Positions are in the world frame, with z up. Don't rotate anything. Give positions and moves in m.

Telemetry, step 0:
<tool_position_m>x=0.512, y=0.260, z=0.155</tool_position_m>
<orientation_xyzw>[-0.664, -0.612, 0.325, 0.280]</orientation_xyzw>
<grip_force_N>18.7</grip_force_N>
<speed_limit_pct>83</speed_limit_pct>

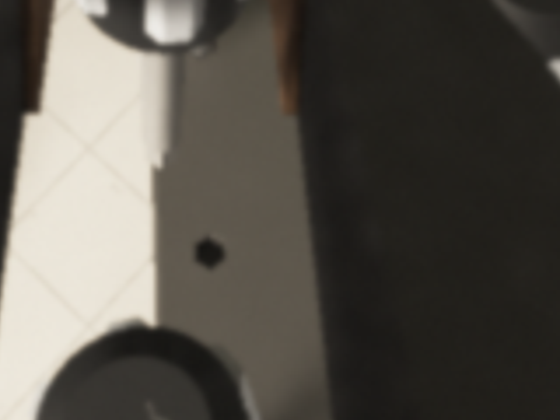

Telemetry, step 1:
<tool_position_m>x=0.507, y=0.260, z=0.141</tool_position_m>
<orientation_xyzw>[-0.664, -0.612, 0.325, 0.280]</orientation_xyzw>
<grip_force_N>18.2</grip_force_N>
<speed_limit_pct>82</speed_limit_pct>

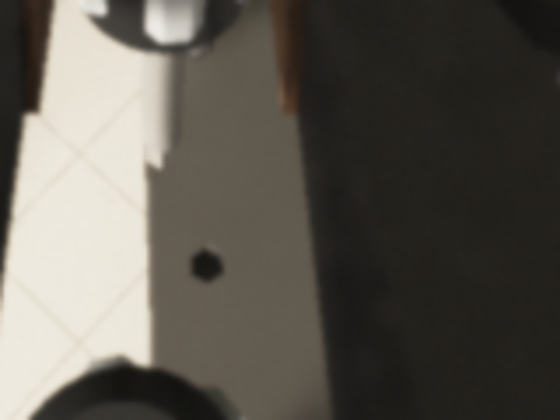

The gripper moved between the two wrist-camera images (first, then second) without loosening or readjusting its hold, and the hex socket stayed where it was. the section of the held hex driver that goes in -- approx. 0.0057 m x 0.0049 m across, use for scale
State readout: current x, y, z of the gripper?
x=0.507, y=0.260, z=0.141
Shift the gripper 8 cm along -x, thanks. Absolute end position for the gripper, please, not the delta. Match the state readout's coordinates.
x=0.427, y=0.260, z=0.141
